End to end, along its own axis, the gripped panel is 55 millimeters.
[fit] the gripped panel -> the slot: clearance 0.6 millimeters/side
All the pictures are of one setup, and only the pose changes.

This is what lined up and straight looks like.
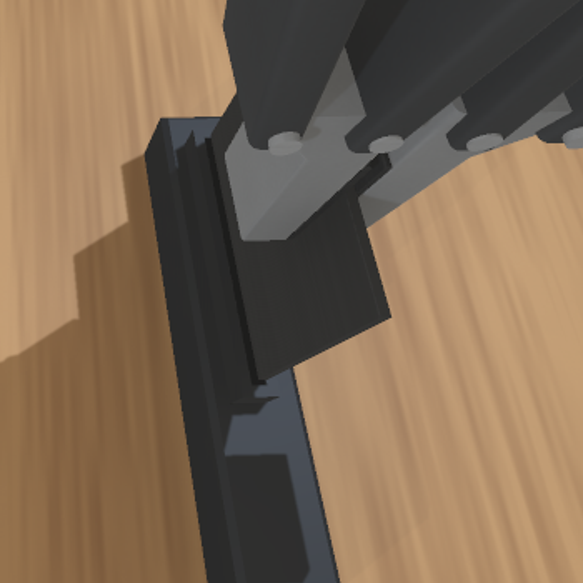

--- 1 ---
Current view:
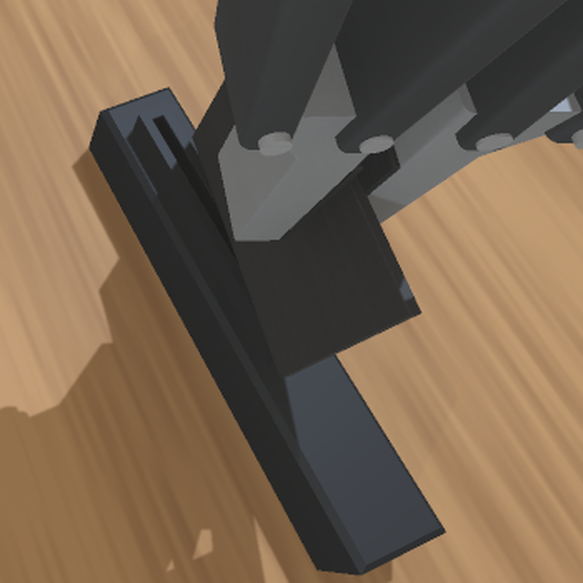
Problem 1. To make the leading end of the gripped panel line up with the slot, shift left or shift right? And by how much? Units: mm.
left, 2.8 mm

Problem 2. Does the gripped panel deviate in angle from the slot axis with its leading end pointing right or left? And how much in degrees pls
0.0 degrees

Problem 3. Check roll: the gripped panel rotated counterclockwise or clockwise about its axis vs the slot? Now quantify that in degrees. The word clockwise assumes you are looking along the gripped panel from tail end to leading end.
clockwise, 11.4 degrees

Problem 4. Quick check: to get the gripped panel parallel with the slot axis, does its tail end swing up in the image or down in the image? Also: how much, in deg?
0.0 degrees

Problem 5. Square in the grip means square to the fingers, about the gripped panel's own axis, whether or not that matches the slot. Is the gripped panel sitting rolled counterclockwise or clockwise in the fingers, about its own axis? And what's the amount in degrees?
counterclockwise, 9.0 degrees

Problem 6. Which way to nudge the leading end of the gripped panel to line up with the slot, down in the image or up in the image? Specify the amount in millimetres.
up, 8.2 mm
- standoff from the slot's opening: 0.9 mm
